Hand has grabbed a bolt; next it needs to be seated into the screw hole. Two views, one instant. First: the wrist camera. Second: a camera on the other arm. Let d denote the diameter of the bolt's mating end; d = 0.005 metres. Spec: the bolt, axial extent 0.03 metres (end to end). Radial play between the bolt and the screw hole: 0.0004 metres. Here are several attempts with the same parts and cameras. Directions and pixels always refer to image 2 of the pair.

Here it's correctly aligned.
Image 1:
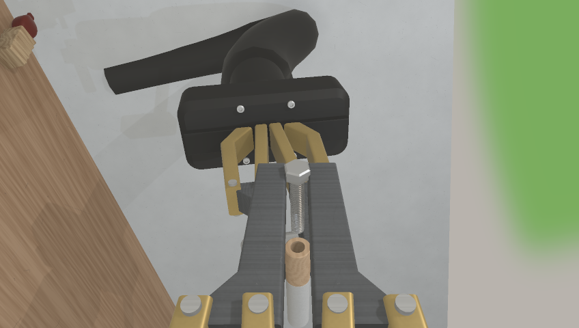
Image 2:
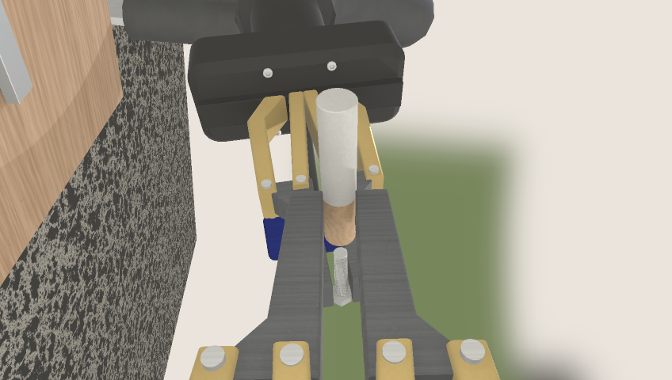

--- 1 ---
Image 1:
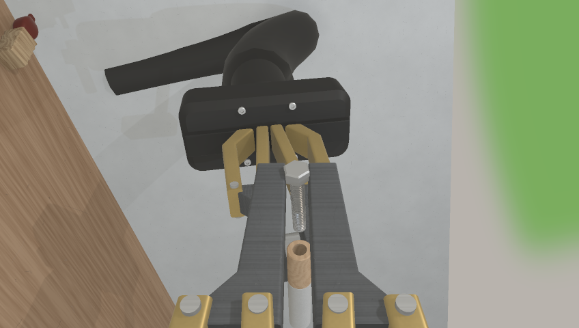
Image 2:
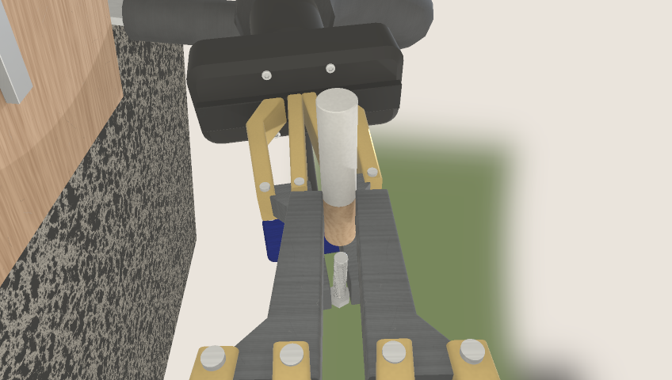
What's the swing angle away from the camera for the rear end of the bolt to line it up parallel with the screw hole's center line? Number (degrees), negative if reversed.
-2

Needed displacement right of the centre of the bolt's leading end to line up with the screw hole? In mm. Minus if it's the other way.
0

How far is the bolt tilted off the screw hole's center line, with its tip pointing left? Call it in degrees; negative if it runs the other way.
-2

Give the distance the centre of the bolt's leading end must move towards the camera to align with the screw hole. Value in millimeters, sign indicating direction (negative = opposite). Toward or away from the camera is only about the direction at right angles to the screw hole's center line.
-1
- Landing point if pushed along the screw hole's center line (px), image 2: (340, 237)

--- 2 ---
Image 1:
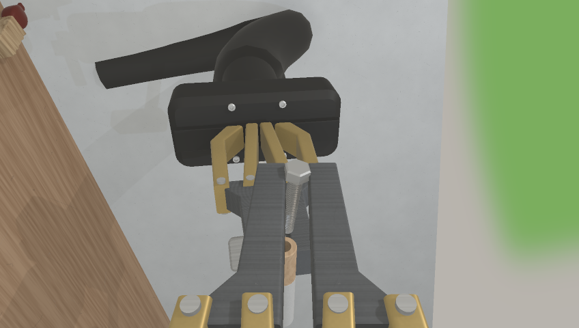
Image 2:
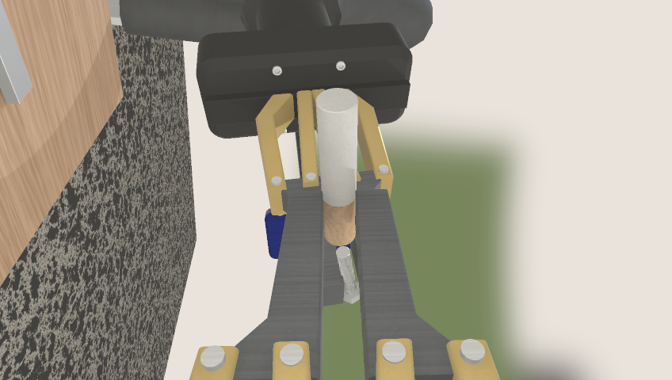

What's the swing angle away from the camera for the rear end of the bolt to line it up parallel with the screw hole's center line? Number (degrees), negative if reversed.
-1

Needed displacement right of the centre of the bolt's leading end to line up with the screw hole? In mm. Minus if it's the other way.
-1

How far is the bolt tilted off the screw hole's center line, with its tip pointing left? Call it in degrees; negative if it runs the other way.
6

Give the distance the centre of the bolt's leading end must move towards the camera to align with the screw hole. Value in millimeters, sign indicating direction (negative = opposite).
1
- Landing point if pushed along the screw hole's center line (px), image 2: (342, 232)

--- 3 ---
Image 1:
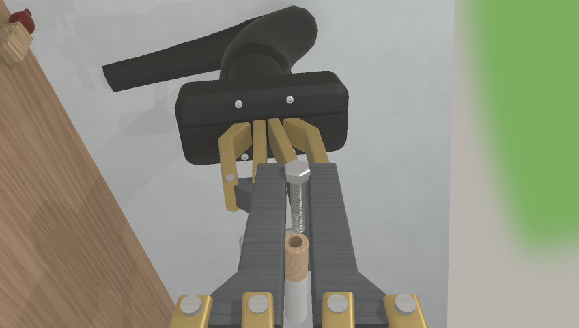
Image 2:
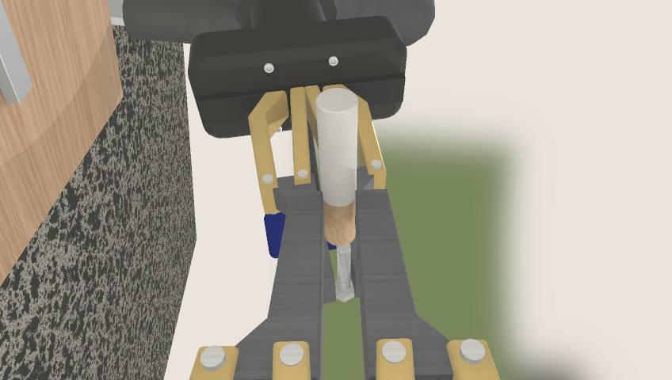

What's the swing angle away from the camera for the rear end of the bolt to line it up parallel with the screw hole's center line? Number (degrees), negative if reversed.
0

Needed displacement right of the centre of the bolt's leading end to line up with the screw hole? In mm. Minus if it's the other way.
-1

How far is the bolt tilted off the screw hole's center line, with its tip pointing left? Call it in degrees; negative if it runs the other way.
0

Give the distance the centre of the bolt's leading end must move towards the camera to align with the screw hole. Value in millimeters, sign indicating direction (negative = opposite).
0
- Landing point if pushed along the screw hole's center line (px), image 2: (343, 234)
